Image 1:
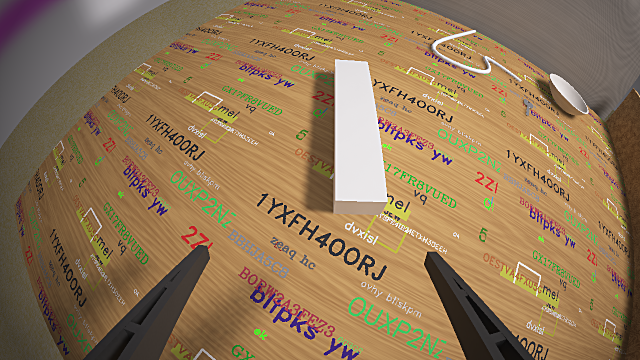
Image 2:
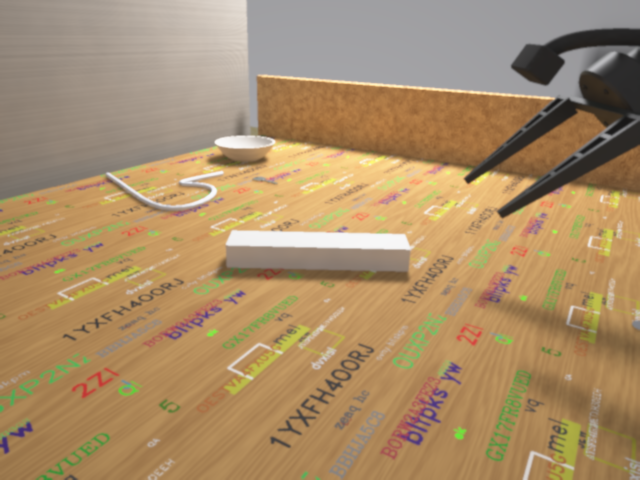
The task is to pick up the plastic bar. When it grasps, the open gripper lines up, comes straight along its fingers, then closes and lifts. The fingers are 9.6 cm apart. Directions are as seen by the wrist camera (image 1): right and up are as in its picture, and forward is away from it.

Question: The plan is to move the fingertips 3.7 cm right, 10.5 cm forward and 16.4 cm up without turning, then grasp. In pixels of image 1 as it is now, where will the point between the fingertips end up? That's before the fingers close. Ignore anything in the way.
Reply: [359, 38]

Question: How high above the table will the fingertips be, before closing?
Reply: 7.8 cm

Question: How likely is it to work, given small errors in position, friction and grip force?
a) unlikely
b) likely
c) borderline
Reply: a
